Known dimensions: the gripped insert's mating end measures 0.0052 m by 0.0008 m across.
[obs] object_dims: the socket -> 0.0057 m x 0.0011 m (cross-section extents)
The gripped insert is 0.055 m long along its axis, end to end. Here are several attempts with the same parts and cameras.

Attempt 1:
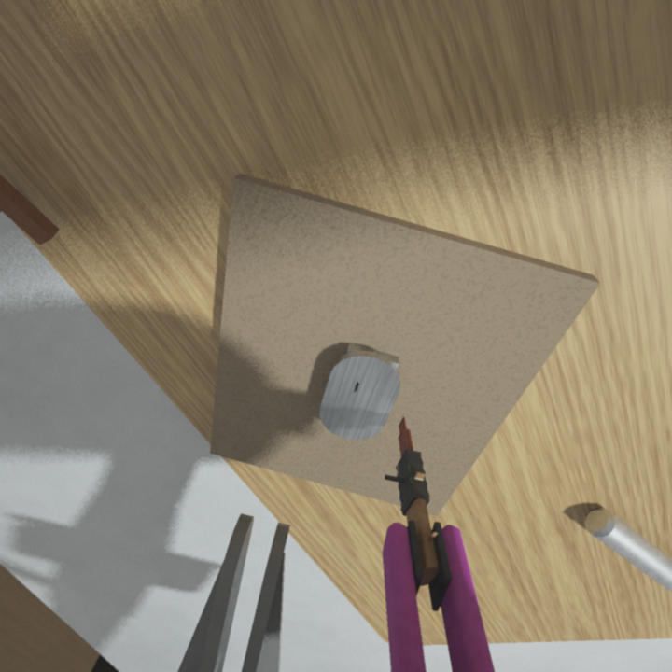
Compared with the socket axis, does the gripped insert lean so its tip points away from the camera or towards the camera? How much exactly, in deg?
Away, 1°

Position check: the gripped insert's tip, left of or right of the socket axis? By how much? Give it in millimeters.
Right, 17.3 mm

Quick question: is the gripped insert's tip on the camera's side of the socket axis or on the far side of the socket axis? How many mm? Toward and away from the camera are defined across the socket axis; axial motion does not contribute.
Far side, 13.7 mm
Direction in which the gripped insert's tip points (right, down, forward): [0.02, -0.55, 0.83]

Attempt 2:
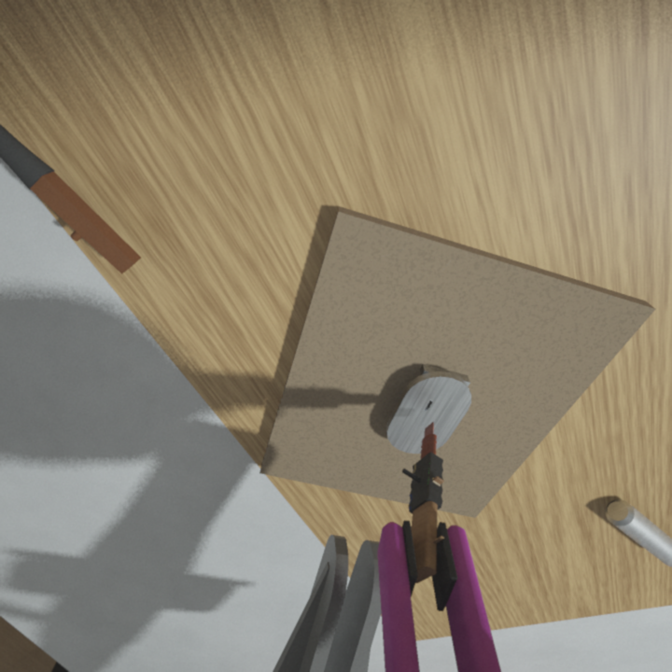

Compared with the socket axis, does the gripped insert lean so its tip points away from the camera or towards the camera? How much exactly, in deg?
Away, 5°

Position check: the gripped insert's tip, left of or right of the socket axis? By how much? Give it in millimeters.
Left, 1.2 mm

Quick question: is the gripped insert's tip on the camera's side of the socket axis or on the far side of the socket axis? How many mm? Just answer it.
Far side, 3.5 mm
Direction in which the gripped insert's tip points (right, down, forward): [0.23, -0.51, 0.82]

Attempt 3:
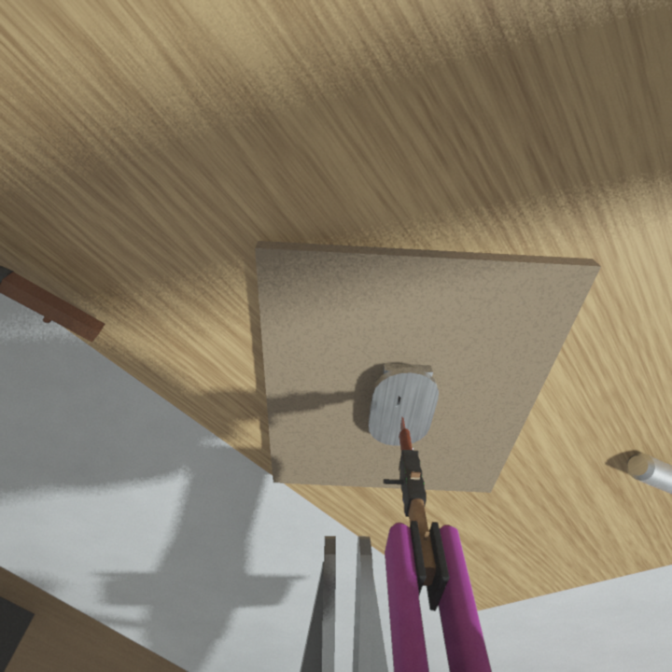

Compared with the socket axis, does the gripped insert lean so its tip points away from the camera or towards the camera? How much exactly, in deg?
Away, 3°

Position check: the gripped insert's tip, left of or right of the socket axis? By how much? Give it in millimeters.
Right, 0.1 mm

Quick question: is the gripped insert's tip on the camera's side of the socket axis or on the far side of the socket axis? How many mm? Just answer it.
0.0 mm
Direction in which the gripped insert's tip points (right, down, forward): [0.02, -0.55, 0.83]

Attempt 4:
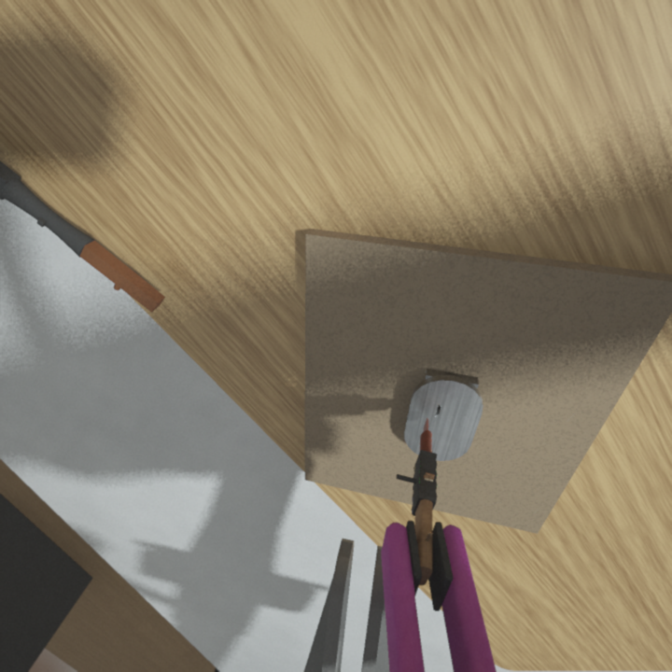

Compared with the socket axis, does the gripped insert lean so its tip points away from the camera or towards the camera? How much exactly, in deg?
0°

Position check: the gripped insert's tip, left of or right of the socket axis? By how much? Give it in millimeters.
Left, 4.1 mm

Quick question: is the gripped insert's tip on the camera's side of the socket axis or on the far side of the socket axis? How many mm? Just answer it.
Far side, 3.1 mm
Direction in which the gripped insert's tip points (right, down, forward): [0.20, -0.54, 0.81]

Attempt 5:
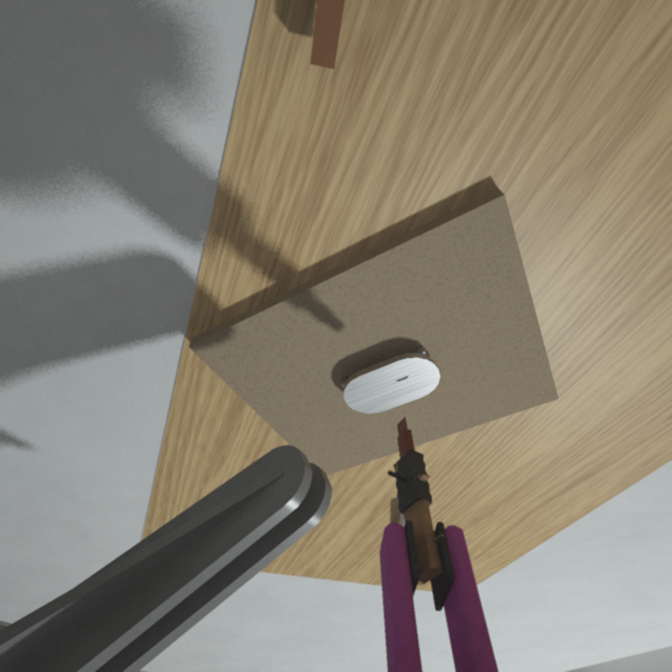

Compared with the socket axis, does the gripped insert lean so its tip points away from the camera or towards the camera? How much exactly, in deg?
Away, 7°

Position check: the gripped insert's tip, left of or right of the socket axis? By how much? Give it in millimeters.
Left, 3.6 mm

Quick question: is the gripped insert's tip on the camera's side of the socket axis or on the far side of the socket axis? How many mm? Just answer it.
Camera's side, 2.5 mm
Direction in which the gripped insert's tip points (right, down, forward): [0.02, -0.55, 0.83]

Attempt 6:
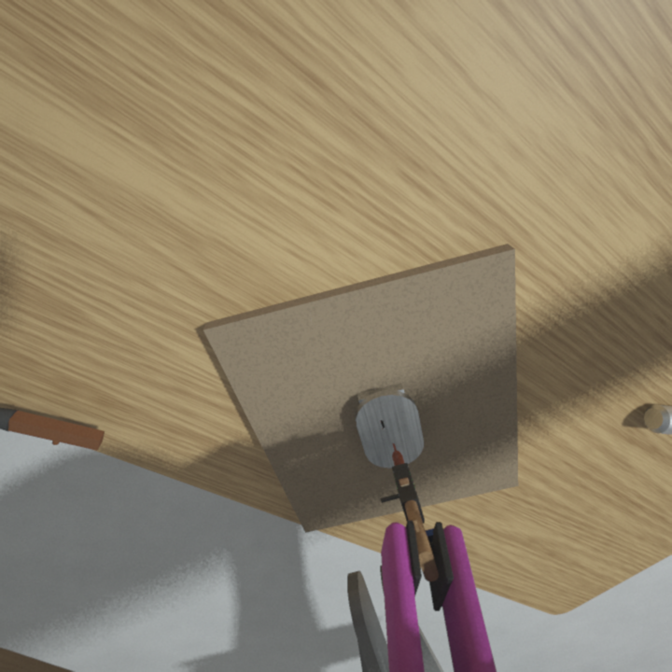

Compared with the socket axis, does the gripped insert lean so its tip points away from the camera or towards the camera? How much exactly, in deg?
Away, 15°

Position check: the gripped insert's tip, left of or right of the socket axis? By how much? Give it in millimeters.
Right, 2.4 mm

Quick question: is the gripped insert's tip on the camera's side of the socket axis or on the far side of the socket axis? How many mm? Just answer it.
Far side, 2.1 mm
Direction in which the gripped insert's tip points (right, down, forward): [-0.02, -0.28, 0.96]

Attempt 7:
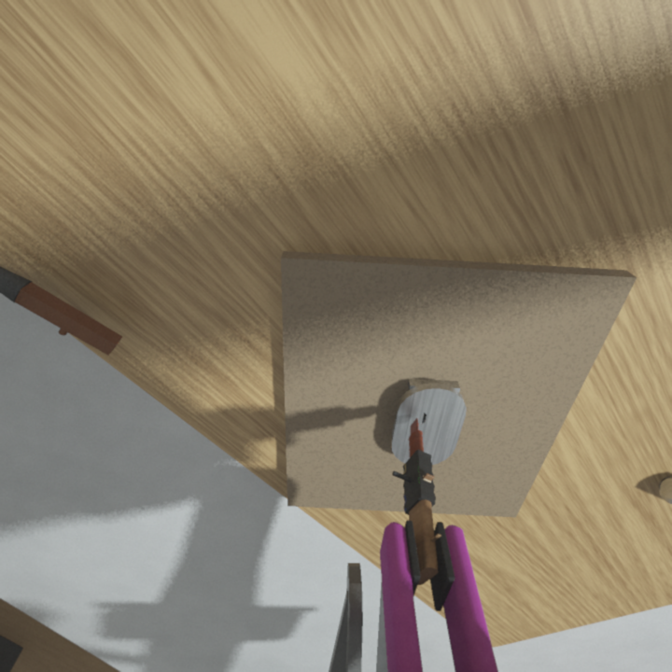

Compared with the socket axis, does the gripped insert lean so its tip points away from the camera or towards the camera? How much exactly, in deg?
Away, 2°

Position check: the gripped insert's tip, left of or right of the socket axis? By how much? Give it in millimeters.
Left, 3.8 mm

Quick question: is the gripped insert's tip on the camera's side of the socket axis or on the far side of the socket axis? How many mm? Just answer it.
Camera's side, 1.2 mm
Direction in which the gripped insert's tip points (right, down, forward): [0.12, -0.54, 0.83]

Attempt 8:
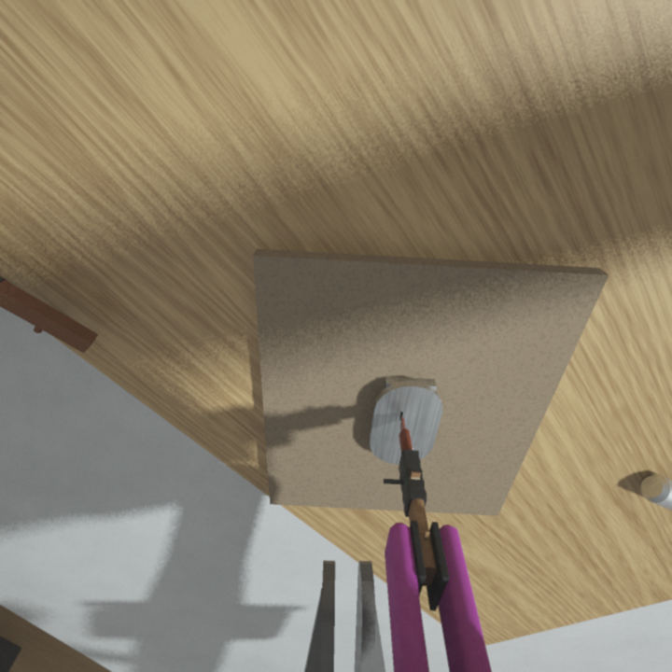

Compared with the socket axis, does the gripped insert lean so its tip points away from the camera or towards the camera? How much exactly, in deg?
0°

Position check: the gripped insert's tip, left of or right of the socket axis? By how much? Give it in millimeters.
0.0 mm

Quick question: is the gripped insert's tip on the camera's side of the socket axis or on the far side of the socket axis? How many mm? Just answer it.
0.0 mm
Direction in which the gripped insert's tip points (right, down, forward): [0.02, -0.55, 0.83]
